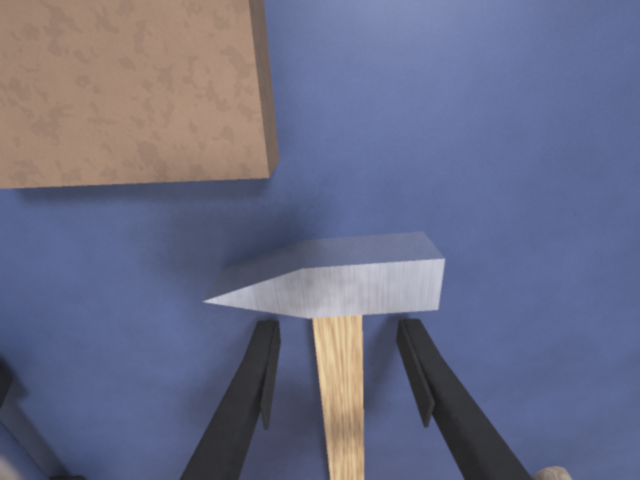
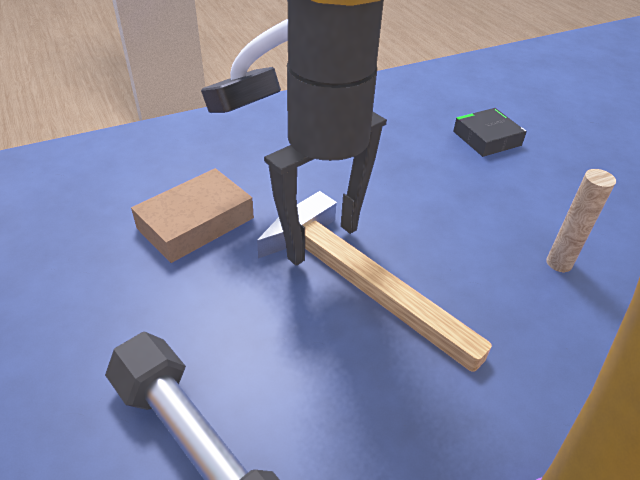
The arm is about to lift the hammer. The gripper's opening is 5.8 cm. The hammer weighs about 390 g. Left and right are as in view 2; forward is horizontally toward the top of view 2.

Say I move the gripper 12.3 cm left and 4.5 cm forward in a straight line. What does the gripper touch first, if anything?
The hammer
